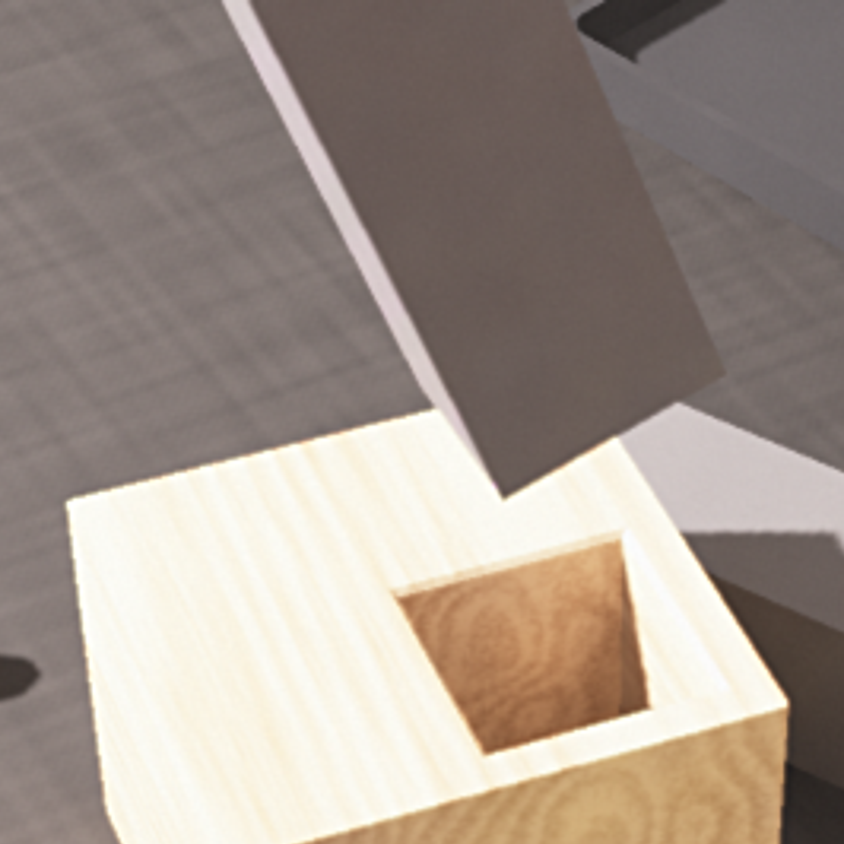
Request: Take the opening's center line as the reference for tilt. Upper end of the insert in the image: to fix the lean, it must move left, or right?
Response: right
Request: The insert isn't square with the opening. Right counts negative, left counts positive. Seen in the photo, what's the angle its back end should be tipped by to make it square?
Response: -22°
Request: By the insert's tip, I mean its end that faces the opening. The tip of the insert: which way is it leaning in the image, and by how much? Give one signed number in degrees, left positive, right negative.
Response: -22°
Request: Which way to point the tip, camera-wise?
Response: Away from the camera.
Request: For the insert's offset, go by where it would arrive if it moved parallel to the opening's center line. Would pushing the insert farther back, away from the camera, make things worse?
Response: No
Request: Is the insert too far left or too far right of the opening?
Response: right
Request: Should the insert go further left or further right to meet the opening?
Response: left
